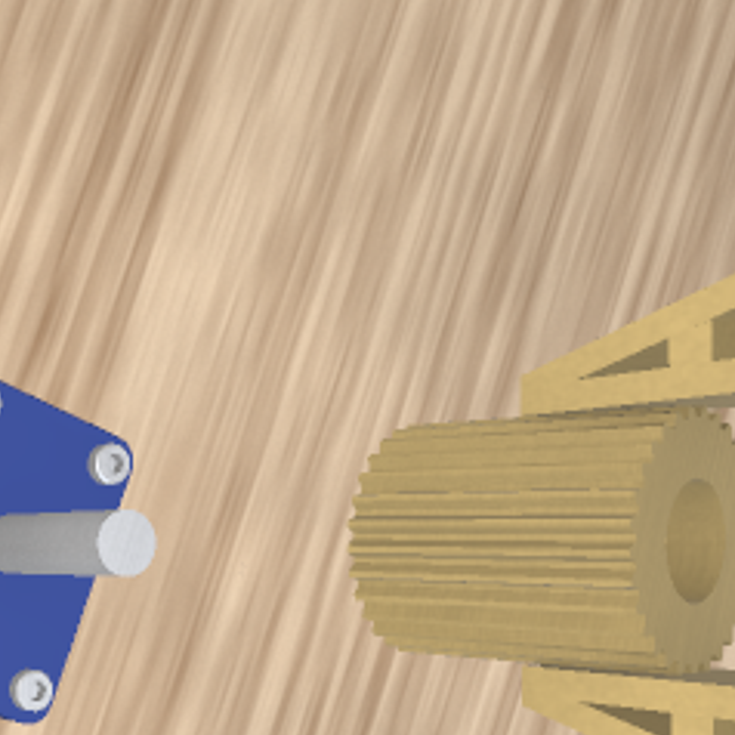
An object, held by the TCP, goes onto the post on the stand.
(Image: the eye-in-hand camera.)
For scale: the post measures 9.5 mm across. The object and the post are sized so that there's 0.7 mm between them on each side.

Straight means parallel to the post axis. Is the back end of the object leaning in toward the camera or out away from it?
away
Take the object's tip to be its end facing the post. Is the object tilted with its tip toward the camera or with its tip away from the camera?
It's tilted 13° with its tip toward the camera.
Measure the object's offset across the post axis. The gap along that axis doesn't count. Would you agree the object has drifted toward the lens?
Yes
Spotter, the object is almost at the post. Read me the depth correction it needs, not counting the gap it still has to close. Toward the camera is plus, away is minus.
-4 mm
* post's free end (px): (126, 543)
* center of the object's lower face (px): (414, 538)
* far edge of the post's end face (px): (155, 542)
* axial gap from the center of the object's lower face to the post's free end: 43 mm
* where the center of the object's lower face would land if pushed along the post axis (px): (101, 541)
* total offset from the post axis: 4 mm
